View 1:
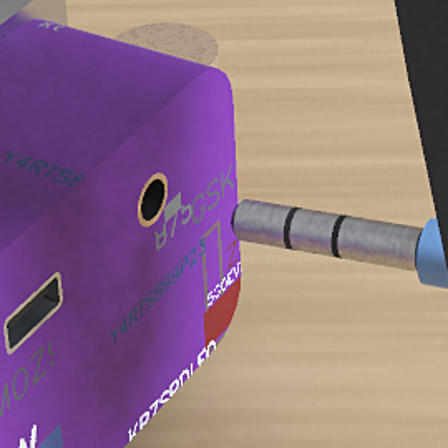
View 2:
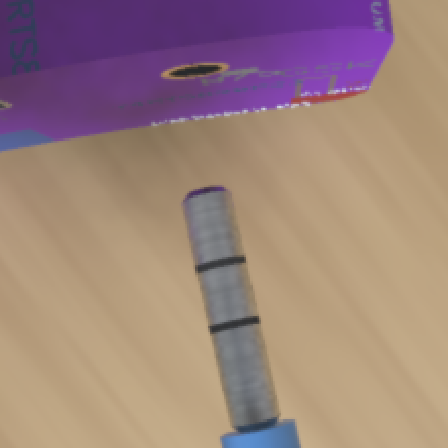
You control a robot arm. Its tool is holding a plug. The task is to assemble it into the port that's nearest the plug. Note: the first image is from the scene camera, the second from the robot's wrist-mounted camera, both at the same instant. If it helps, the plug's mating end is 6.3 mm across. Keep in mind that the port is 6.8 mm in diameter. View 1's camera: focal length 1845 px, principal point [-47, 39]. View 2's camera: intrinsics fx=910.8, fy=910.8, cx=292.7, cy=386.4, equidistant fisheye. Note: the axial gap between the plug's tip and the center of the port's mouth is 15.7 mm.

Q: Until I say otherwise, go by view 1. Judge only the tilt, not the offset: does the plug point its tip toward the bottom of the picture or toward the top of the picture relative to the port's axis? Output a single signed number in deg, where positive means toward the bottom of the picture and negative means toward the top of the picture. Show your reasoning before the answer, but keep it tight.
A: Tip at [237, 218]
30 mm back along its center line: [429, 251]
If it were straight, that would be at [421, 280]
The difference has a component of 29.6 px toward the top of the picture
At about 7.05 px/mm, that's 29.6 / 7.05 = 4.2 mm
Its rear end leans asin(4.2 / 30) = 8° that way, so its tip points toward the bottom of the picture
Final answer: 8
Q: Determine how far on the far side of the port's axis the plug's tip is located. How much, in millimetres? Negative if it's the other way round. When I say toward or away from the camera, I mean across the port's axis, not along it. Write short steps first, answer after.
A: View 1: tip at [237, 218], port at [152, 199]
View 2: tip at [204, 190], port at [195, 71]
Let g be the gap along the axis, d the offset away from view 1's camera, and s the offset downward in view 1
s ≈ -1.4 mm
In view 1 it looks 13.0 mm out along the axis: 0.88 g + 0.47 d = 13.0
In view 2 it looks -0.7 mm across the axis (right is positive): 0.8 d - 0.6 s = -0.7
Solving: g = 15.8 mm, d = -1.9 mm
Final answer: -1.9
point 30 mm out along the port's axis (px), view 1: [324, 257]
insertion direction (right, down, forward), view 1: [-0.78, -0.23, 0.58]
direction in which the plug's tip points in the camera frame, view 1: [-0.82, -0.10, 0.56]
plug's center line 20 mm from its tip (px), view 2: [239, 348]
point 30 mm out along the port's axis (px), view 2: [224, 303]
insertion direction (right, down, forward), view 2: [-0.12, -0.98, -0.16]
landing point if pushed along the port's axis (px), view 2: [189, 68]
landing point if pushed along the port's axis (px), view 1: [150, 189]
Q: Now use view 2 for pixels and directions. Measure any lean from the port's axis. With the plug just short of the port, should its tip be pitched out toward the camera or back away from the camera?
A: Out toward the camera
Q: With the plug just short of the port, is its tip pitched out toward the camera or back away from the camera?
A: Back away from the camera
